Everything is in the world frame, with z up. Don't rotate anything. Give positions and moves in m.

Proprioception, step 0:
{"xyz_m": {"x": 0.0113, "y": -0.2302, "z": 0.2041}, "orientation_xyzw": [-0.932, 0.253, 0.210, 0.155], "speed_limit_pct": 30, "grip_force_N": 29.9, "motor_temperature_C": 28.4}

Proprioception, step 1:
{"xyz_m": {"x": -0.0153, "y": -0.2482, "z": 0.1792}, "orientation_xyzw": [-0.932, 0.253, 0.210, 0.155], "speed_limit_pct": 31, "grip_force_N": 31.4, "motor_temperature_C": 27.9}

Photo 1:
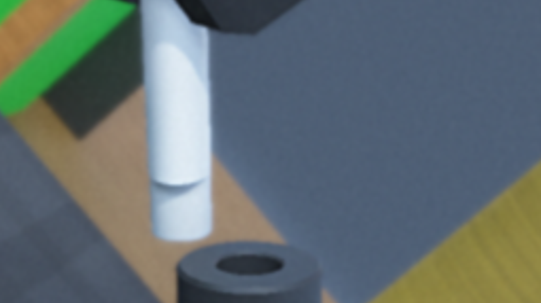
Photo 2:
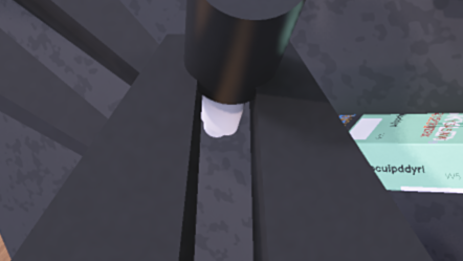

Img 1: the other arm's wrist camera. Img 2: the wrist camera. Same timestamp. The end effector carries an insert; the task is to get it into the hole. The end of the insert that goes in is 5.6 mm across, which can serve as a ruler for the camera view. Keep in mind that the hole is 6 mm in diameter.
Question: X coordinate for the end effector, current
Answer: -0.0153

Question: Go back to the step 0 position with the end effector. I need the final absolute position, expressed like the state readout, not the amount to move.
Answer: {"x": 0.0113, "y": -0.2302, "z": 0.2041}
